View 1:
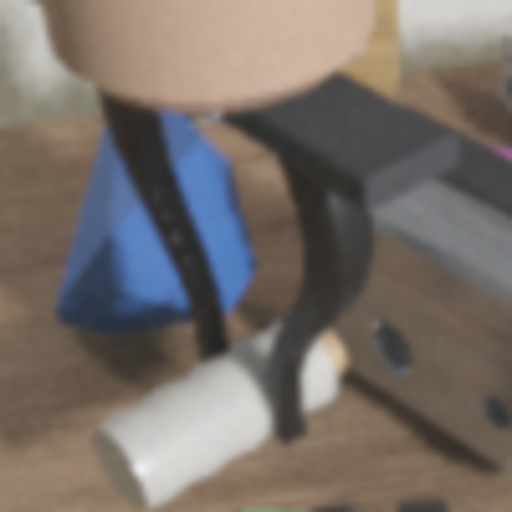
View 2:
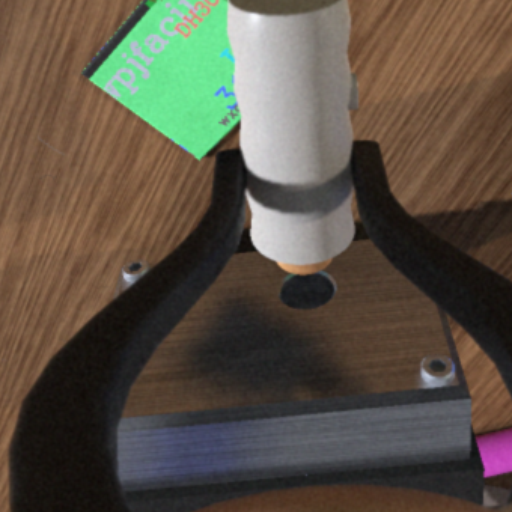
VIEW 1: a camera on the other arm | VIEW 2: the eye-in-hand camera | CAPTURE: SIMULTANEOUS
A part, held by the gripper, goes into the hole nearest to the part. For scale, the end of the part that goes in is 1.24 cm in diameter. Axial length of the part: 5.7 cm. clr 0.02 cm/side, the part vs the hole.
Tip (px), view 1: (328,348)
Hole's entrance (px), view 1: (391,347)
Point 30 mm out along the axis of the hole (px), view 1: (300,409)
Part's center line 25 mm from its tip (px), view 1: (241,398)
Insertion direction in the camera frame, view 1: [0.71, -0.54, 0.45]
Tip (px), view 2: (304,255)
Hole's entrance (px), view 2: (306,288)
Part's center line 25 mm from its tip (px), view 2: (297,155)
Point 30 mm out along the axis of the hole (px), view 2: (292,184)
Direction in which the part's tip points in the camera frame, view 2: [0.06, 0.84, 0.53]
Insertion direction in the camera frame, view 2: [0.12, 0.85, 0.52]
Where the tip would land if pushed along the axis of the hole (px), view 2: (313,323)
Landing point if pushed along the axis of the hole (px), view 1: (388,308)

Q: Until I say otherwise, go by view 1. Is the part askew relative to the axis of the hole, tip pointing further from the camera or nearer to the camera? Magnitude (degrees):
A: 1° nearer

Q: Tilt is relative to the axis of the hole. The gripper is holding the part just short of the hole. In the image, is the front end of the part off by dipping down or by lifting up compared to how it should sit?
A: down

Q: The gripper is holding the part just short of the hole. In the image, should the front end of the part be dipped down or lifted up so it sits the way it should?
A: up

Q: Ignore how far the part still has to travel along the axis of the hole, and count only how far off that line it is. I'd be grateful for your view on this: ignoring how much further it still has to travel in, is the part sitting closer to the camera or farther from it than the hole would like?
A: closer

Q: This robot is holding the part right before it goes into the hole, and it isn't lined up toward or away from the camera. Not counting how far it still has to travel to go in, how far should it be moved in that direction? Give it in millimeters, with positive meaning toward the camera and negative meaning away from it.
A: -8.2 mm

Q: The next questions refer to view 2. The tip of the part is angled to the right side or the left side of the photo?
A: It is angled to the left side.

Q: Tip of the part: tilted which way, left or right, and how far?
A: 3° to the left
